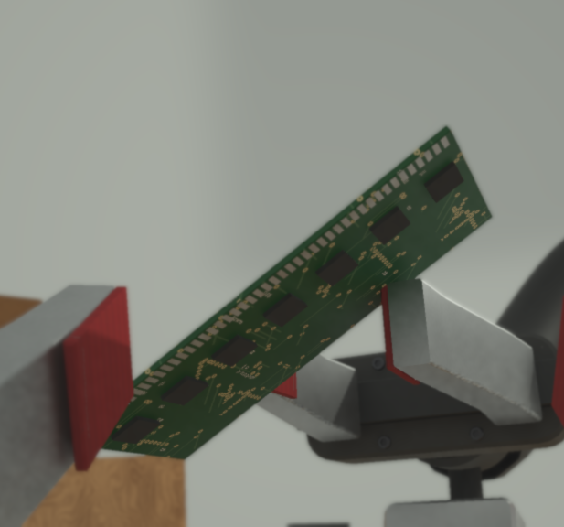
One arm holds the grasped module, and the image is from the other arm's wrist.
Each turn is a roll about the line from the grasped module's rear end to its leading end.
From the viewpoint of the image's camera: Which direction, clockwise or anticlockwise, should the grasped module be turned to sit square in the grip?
Clockwise
